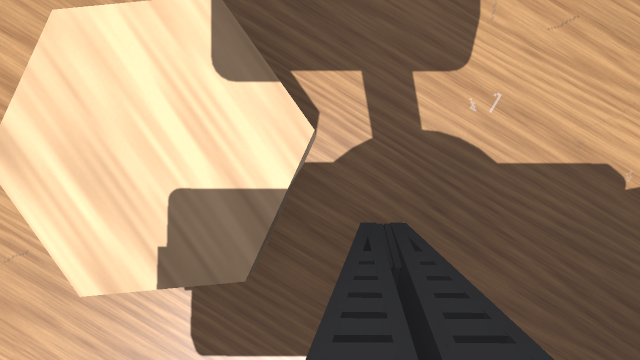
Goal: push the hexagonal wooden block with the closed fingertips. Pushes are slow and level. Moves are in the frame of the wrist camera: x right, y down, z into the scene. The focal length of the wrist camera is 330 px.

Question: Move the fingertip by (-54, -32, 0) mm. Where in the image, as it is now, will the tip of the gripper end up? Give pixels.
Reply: (195, 131)

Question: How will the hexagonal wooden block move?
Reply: It slides, and turns counterclockwise by about 15° (seen from above).
